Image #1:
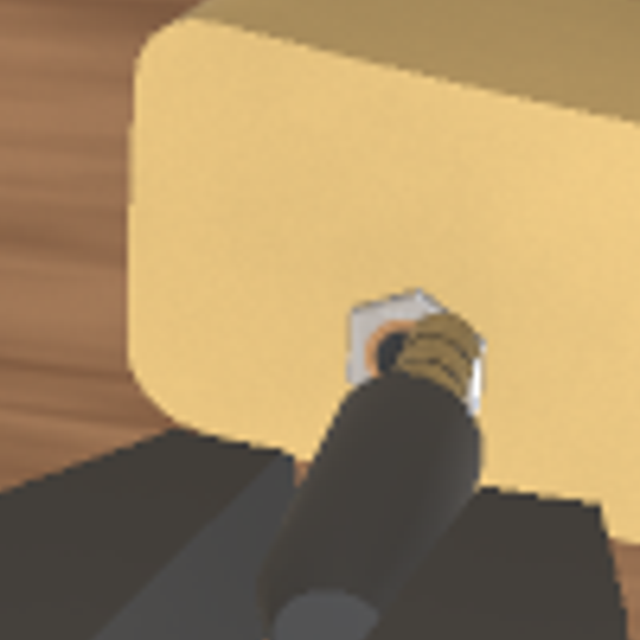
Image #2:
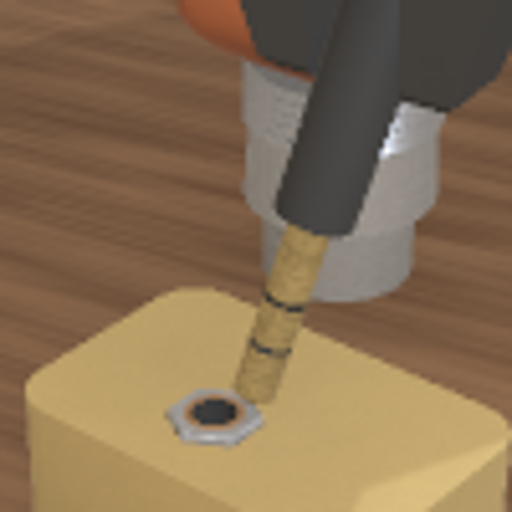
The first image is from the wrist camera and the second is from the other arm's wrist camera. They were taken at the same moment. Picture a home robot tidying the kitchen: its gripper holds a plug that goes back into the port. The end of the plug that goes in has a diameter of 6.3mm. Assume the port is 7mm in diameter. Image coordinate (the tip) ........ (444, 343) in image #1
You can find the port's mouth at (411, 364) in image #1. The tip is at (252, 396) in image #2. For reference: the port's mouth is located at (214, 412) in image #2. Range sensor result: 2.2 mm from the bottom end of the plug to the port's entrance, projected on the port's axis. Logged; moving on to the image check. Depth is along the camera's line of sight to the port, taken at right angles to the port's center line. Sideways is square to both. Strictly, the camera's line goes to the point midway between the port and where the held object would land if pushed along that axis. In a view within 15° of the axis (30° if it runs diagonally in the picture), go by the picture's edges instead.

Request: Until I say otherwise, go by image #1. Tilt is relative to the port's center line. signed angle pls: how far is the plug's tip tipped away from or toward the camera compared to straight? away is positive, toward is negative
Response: +15°
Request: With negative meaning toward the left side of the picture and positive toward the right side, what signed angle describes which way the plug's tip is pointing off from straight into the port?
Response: -4°
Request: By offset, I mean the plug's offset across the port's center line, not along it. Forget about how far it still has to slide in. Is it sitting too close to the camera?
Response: Yes
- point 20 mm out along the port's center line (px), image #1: (338, 462)
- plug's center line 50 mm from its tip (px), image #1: (375, 531)
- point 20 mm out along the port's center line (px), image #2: (214, 293)
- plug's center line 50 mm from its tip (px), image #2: (360, 80)
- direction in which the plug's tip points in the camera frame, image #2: [-0.24, 0.77, 0.59]
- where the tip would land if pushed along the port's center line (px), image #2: (251, 408)
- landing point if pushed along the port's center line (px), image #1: (451, 333)
